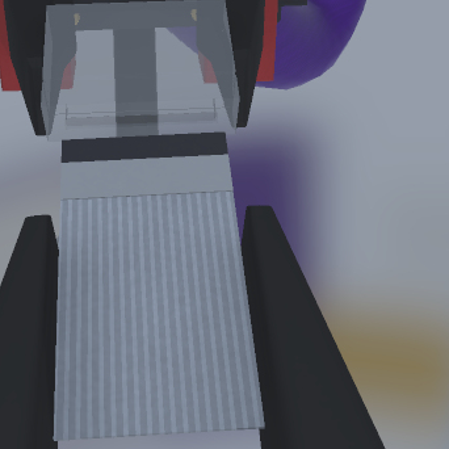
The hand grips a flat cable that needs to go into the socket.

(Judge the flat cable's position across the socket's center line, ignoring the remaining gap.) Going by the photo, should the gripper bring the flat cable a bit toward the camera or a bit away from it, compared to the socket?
A bit away from the camera, 10 mm.
